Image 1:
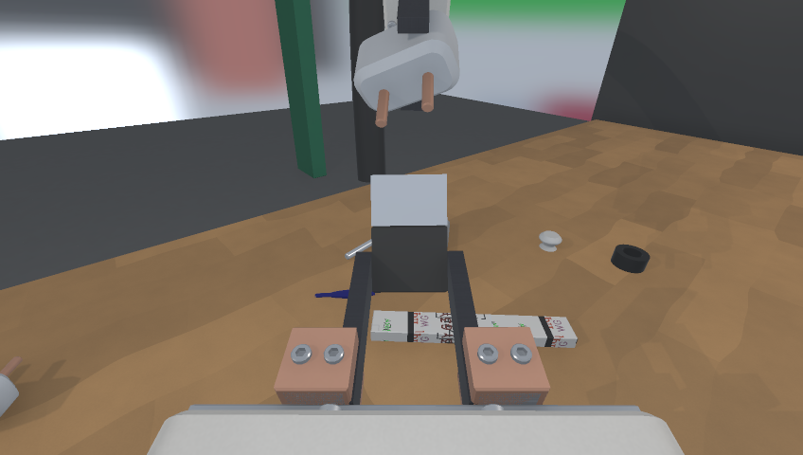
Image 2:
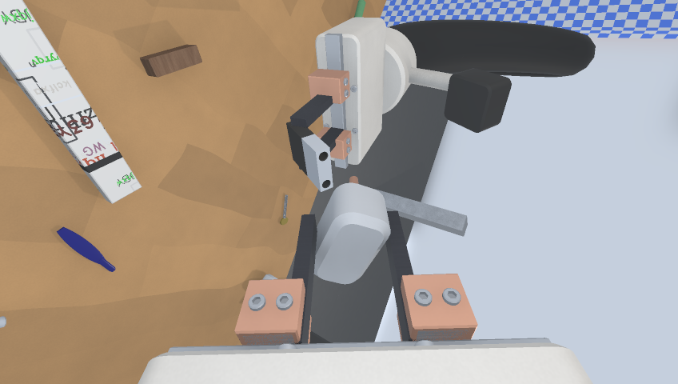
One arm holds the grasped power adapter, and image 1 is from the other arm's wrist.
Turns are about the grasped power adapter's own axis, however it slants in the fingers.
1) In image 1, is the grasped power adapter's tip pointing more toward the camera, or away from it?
toward
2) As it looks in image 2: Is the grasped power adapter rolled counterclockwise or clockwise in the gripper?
clockwise
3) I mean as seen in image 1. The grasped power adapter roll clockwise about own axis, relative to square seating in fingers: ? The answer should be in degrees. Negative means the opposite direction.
-24
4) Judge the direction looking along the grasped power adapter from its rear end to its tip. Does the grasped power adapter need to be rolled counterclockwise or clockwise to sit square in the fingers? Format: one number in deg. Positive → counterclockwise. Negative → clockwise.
+24
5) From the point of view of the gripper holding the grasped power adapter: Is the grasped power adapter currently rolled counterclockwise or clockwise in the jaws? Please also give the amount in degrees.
24° clockwise
